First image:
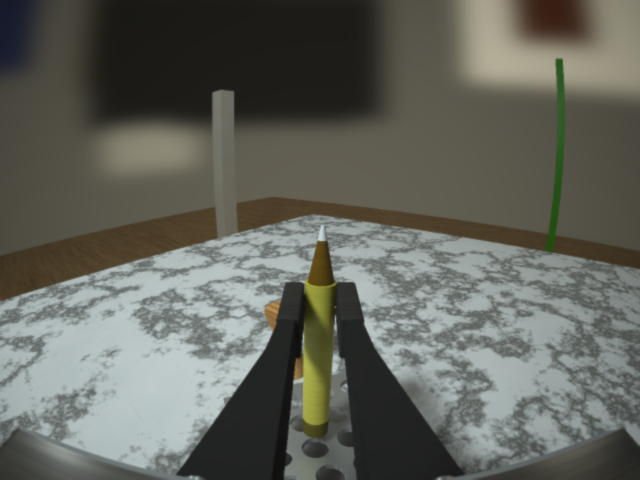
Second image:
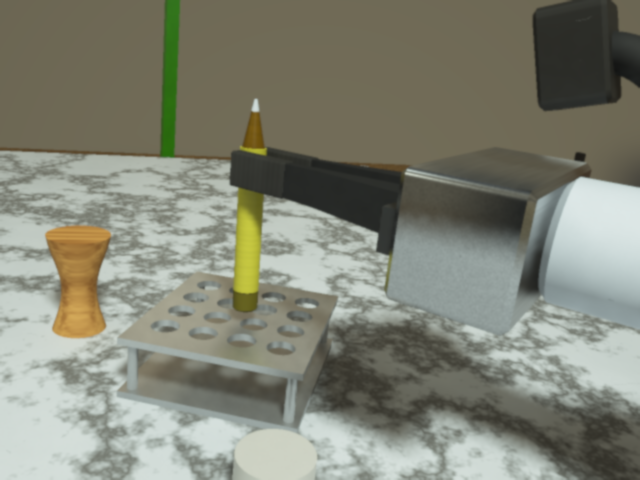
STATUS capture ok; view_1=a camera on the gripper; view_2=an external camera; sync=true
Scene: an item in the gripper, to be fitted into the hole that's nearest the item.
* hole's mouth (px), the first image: (315, 447)
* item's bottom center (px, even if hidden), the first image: (315, 430)
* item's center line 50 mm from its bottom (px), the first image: (318, 351)
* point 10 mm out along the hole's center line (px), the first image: (315, 435)
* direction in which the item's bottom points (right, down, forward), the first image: [-0.03, 0.98, 0.21]
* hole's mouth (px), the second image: (253, 324)
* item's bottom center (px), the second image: (244, 308)
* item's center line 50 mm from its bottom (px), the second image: (249, 214)
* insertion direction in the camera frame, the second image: [-0.11, 0.95, 0.29]
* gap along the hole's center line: 6.8 mm
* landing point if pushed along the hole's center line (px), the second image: (243, 320)
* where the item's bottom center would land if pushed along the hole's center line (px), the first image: (315, 438)
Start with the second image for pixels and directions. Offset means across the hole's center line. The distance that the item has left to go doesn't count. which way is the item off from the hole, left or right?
left
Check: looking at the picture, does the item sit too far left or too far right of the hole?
Too far left
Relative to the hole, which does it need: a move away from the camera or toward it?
toward
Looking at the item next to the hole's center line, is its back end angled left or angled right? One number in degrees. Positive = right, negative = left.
-1
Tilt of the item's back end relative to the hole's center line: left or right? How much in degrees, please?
left, 1°
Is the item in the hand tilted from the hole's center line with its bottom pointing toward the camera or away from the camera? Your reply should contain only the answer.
toward
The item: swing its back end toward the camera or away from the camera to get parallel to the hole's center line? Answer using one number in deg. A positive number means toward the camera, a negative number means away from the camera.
3
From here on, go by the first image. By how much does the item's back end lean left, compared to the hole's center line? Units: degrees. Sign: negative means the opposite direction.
-2
